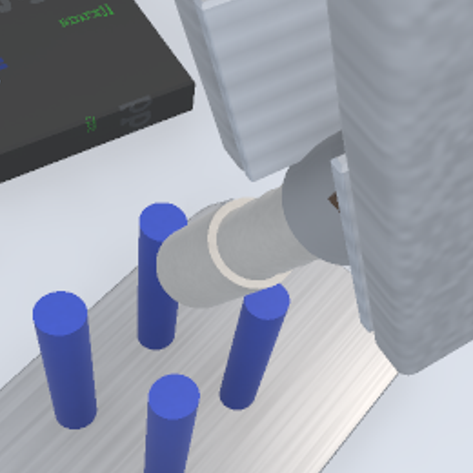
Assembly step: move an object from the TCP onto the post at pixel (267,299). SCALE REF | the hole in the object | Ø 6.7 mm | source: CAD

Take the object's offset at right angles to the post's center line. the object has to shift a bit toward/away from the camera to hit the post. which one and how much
away, 0.8 mm

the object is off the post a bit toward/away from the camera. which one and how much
toward, 0.8 mm

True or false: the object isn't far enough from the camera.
True

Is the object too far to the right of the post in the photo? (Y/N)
N

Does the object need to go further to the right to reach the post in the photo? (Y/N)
Y

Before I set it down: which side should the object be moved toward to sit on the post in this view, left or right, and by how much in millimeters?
Right, 9.5 millimeters

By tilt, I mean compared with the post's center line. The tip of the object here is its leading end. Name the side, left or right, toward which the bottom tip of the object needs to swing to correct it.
right

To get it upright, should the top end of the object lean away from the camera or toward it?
away

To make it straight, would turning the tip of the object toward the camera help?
Yes
